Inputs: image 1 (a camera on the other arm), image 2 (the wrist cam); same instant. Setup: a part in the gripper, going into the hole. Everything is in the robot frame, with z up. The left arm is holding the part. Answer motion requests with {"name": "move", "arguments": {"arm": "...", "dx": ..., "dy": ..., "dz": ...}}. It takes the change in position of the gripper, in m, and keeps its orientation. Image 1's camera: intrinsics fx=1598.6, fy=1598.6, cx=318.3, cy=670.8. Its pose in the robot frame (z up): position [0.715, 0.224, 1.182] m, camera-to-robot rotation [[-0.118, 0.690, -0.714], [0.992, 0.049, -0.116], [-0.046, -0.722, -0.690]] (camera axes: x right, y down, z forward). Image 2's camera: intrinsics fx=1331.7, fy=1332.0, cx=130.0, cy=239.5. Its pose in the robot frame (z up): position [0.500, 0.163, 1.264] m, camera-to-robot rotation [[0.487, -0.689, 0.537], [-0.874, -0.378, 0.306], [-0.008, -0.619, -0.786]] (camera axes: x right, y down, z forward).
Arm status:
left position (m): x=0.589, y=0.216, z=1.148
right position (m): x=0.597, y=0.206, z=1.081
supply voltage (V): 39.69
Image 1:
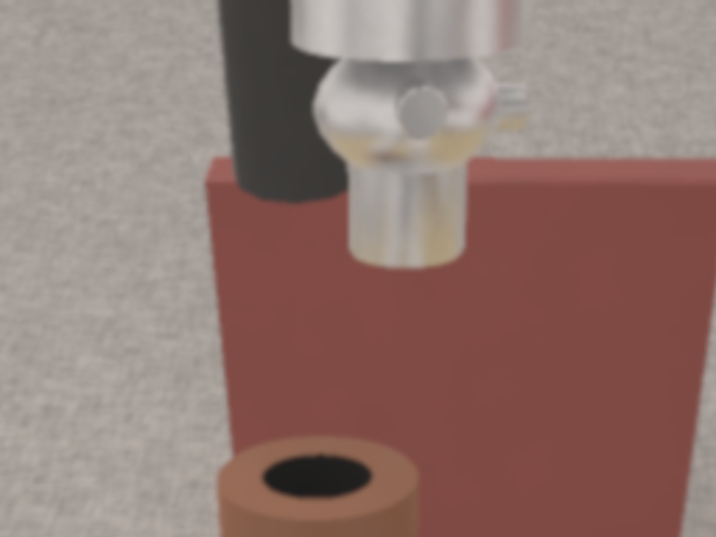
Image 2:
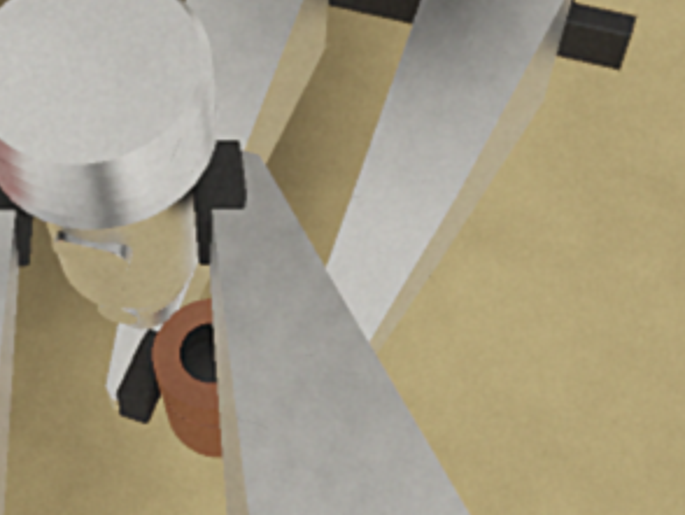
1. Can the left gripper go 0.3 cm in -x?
{"name": "move", "arguments": {"arm": "left", "dx": -0.003, "dy": 0.000, "dz": 0.000}}
